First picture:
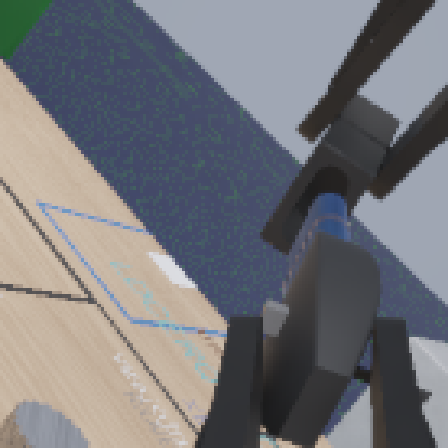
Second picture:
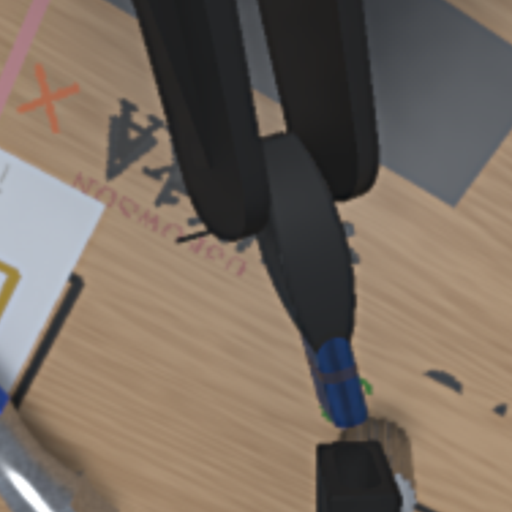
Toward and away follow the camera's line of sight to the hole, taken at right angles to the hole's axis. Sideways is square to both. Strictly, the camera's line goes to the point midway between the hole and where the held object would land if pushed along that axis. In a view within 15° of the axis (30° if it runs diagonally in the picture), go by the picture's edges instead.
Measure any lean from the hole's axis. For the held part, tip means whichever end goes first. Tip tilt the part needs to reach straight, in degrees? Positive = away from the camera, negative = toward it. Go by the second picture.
-2°

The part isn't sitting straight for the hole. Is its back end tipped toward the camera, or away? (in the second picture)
Toward

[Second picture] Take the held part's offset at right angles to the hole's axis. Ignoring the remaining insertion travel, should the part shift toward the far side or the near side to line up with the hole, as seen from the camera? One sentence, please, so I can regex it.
It should shift toward the far side.

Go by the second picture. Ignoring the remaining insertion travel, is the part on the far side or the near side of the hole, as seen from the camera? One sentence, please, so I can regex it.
It is on the near side.

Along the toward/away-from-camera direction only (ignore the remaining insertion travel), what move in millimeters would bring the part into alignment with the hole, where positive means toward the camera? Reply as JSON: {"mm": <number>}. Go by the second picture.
{"mm": -1.1}

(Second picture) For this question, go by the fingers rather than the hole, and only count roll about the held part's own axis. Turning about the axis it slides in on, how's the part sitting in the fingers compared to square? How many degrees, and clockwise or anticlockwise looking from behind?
23 degrees clockwise

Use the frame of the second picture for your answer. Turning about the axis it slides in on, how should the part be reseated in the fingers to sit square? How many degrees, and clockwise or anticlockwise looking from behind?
23 degrees anticlockwise

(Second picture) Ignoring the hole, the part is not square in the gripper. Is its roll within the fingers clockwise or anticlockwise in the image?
Clockwise

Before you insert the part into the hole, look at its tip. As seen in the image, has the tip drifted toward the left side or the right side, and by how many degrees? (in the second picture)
The right side, 14 degrees

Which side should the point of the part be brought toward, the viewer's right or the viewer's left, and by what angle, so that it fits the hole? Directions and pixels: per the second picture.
The viewer's left, 14°

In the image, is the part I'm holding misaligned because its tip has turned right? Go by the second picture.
Yes

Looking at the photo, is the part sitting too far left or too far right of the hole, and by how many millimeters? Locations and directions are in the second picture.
Too far left, 1.6 mm

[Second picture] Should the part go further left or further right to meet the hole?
right

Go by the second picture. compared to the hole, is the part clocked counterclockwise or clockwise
counterclockwise

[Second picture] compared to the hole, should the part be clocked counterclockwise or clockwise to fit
clockwise

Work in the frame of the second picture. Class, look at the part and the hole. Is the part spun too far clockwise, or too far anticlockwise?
anticlockwise
